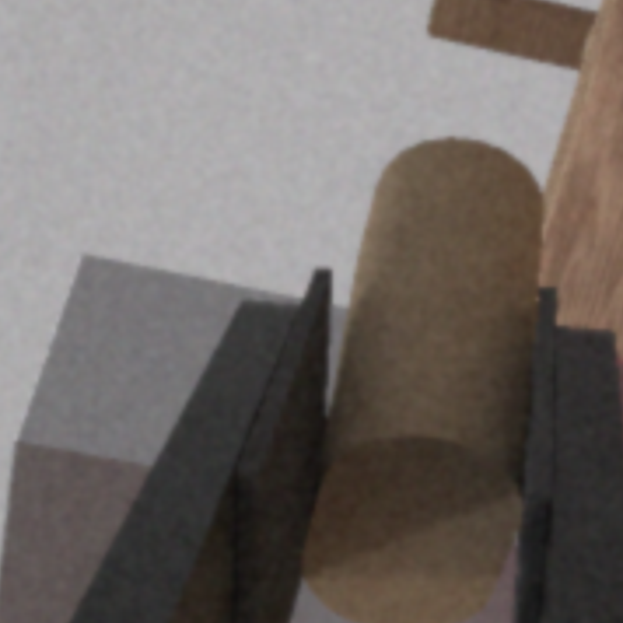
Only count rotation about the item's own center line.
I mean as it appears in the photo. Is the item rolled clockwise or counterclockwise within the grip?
clockwise
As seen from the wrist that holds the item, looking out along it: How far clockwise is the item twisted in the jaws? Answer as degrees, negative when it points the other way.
11
